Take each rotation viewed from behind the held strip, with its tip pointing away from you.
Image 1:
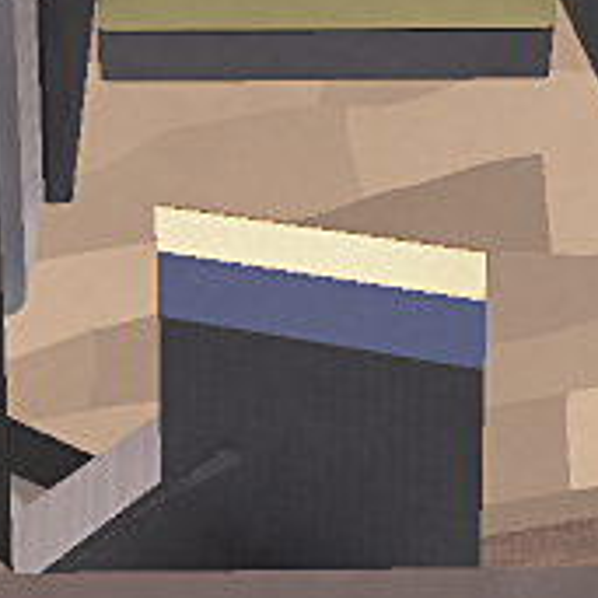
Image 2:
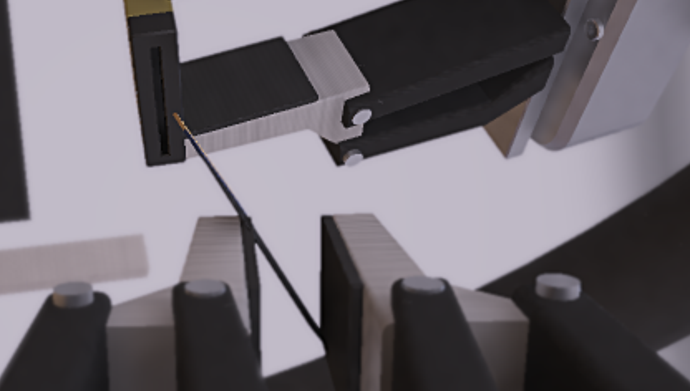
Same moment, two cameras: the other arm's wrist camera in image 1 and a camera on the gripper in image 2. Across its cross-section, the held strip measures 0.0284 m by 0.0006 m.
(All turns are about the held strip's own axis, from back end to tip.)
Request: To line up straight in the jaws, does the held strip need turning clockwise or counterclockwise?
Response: clockwise
